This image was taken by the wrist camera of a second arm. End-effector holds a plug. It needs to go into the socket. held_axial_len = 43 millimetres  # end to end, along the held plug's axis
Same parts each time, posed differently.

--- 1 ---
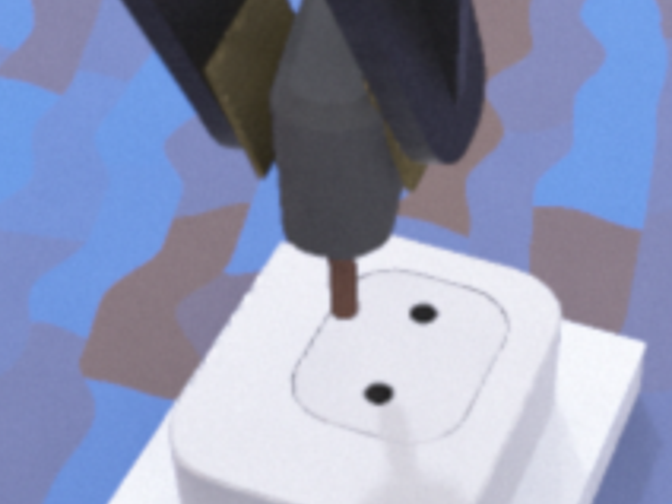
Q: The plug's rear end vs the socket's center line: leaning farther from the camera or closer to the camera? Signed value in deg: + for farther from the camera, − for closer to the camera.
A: 0.4

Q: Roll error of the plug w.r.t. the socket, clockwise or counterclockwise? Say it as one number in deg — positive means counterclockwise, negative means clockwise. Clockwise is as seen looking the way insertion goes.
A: 13.6

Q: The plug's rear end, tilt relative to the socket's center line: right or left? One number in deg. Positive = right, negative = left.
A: -0.1

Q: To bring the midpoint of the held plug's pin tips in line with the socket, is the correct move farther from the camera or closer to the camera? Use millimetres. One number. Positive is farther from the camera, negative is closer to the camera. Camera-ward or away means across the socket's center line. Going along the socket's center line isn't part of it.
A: 0.2

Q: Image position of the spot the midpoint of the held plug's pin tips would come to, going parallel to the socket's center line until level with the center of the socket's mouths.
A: (358, 354)

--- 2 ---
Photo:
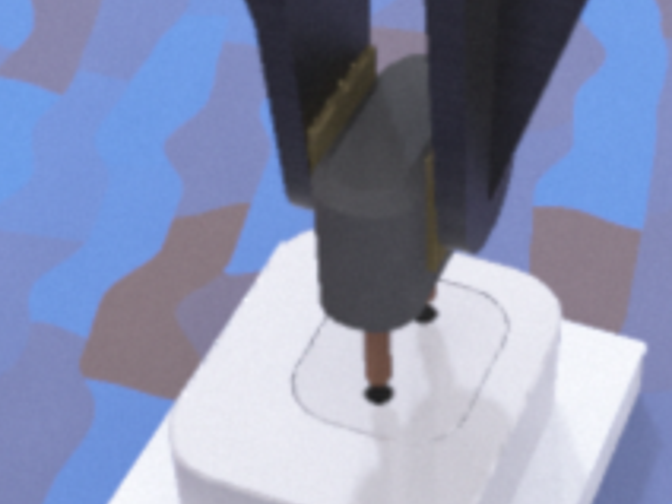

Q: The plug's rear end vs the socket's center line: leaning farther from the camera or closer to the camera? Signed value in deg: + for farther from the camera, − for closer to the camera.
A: 0.0

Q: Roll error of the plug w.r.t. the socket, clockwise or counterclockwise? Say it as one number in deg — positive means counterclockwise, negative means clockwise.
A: 0.0

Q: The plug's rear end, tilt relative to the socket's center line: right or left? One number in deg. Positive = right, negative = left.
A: 0.0

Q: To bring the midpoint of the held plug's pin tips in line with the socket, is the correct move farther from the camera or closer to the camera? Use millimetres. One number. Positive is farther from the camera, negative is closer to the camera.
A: 0.0

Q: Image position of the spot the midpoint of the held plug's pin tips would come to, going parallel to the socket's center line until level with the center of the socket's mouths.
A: (401, 352)

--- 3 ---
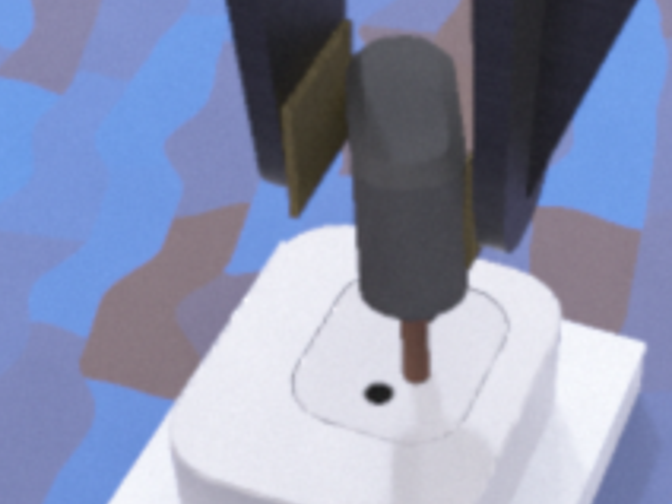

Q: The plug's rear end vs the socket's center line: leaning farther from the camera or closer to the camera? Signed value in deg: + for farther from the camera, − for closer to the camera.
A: 5.0

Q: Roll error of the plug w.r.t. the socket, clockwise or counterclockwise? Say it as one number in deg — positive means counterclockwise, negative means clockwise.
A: 25.2

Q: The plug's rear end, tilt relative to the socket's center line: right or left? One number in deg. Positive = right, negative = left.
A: -1.3

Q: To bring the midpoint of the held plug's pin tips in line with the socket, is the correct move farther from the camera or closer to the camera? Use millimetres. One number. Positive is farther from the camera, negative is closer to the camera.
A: 4.9

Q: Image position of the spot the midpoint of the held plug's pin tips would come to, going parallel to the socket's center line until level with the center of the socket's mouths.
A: (413, 375)

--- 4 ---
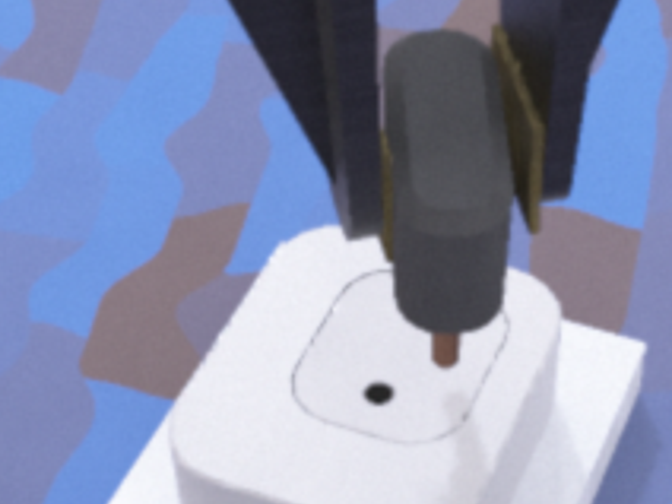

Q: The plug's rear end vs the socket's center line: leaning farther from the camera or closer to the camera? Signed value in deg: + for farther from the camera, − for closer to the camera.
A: -9.5

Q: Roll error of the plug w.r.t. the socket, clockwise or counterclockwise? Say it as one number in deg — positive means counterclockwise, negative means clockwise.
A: 25.9

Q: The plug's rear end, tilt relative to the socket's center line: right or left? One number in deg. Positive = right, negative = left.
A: 0.7

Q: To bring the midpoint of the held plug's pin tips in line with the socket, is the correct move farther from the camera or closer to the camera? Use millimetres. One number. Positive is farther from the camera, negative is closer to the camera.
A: 2.7

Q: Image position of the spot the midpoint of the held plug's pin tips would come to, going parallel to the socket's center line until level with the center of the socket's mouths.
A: (439, 364)

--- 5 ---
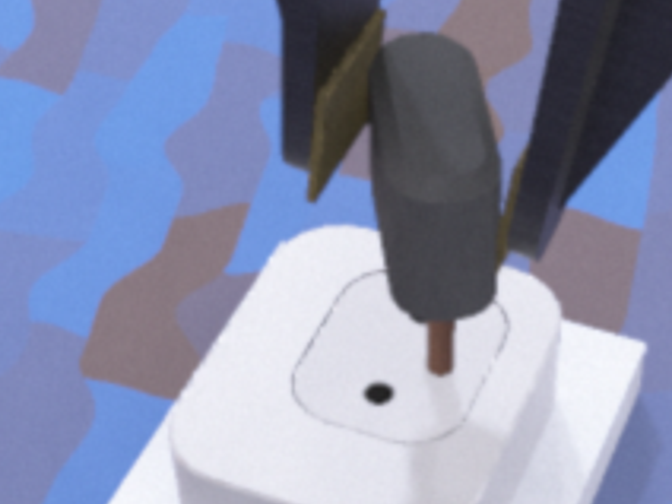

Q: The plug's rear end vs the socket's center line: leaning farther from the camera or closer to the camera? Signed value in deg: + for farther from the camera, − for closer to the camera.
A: 0.0

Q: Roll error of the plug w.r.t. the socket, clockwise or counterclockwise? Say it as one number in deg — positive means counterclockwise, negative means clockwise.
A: 29.5

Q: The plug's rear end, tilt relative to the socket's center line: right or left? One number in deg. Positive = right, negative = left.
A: 0.0

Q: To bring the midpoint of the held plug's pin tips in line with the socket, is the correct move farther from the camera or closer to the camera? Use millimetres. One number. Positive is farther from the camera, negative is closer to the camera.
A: 2.0

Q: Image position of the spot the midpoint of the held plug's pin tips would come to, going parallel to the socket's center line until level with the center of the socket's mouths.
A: (431, 361)

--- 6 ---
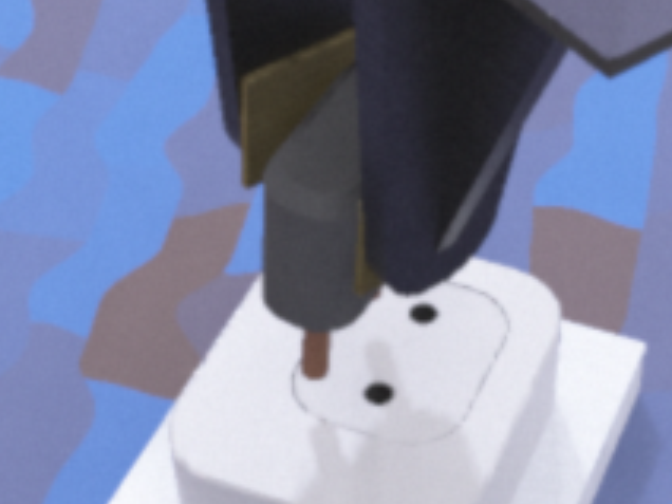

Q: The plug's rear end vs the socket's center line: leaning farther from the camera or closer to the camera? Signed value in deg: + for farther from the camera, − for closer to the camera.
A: -2.2

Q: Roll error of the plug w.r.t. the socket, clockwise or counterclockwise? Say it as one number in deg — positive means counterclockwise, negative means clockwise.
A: -3.1

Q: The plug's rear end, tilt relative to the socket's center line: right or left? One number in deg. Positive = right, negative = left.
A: 5.0

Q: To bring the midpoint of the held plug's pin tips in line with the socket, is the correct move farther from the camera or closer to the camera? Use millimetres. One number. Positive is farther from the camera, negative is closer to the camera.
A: 0.6

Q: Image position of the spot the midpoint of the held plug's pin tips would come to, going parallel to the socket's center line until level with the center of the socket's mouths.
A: (343, 357)
